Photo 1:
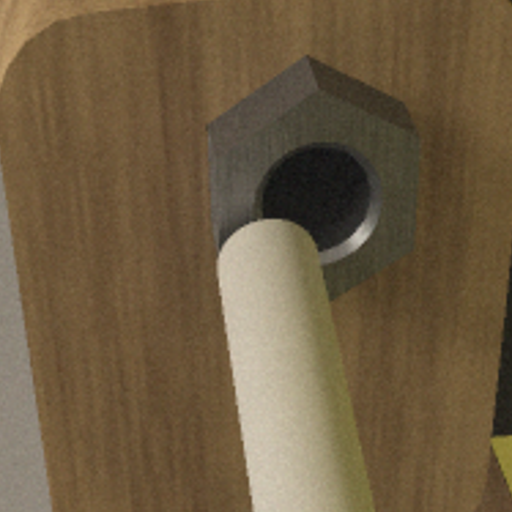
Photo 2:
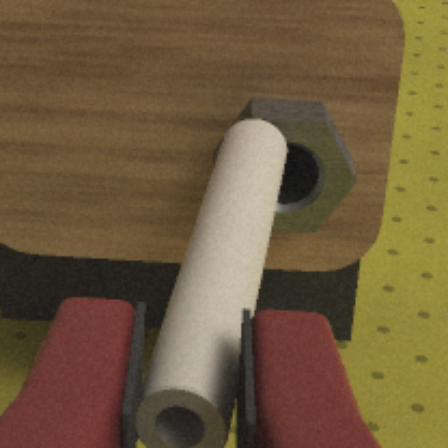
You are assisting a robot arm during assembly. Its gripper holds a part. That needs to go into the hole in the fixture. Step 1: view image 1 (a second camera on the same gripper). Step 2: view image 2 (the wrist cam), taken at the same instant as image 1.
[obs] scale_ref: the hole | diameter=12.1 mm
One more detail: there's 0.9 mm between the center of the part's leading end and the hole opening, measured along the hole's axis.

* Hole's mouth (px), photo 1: [317, 205]
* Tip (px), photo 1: [267, 263]
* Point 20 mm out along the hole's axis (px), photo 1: [347, 297]
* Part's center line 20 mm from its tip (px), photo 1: [289, 380]
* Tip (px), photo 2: [254, 148]
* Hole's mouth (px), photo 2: [284, 177]
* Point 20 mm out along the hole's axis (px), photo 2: [289, 235]
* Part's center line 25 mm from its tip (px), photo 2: [236, 216]
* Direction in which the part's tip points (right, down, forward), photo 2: [0.22, -0.39, 0.89]
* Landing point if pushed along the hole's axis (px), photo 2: [254, 146]
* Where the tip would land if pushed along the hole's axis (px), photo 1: [266, 259]

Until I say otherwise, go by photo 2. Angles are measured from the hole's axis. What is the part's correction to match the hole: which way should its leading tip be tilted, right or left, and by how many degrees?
Left, 7.3 degrees

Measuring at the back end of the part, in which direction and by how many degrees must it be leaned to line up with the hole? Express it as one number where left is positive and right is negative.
-7.3°

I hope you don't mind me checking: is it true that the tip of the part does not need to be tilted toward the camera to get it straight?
No

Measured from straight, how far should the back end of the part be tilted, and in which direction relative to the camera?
1.8°, away from the camera

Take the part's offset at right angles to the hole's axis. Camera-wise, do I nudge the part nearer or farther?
farther

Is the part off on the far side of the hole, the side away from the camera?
No

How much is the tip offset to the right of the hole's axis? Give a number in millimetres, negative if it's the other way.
-5

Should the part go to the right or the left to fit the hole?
It should go to the right.

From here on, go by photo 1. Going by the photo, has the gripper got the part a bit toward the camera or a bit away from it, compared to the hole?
A bit away from the camera, 4 mm.

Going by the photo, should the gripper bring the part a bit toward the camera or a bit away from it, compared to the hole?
A bit toward the camera, 4 mm.
